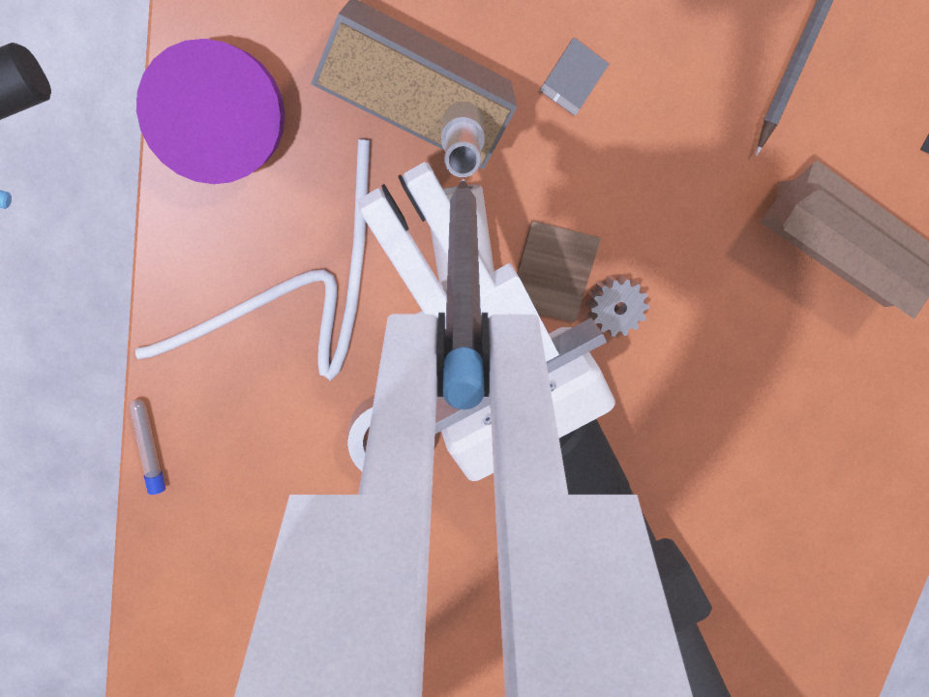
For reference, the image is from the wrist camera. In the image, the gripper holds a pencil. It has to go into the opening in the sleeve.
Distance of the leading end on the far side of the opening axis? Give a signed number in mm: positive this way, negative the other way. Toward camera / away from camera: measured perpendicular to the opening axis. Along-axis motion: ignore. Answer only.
-1
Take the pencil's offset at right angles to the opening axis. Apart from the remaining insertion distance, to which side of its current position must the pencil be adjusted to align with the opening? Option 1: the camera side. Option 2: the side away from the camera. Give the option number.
2
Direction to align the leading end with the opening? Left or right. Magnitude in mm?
0 mm
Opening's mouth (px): (462, 160)
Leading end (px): (463, 179)
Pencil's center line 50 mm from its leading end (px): (463, 236)
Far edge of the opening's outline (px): (462, 173)
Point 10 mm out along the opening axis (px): (462, 168)
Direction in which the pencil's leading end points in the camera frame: [0.00, -0.53, 0.85]
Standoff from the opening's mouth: 25 mm
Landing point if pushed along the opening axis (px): (463, 157)
